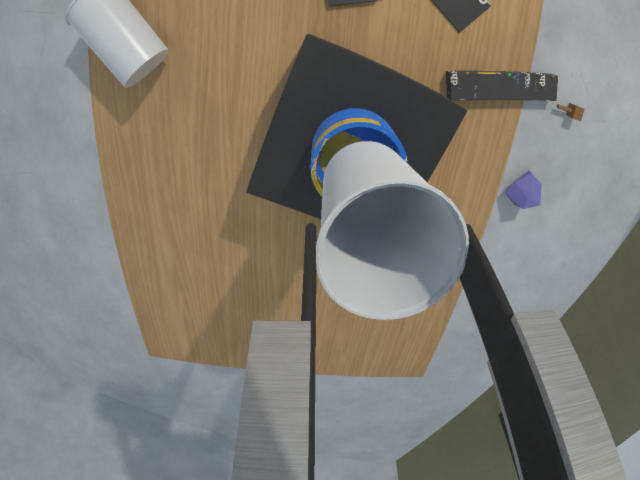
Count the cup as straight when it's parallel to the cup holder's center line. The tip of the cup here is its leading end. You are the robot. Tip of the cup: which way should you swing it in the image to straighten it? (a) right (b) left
a

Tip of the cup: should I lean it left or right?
Right.

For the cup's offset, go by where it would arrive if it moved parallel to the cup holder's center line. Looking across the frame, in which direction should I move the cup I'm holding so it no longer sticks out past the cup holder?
To the left.

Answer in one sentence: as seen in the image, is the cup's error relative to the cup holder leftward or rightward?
Its error is rightward.

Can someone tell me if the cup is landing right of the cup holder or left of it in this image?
It's landing right of it.

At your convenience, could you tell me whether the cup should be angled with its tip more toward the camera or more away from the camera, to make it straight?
Toward
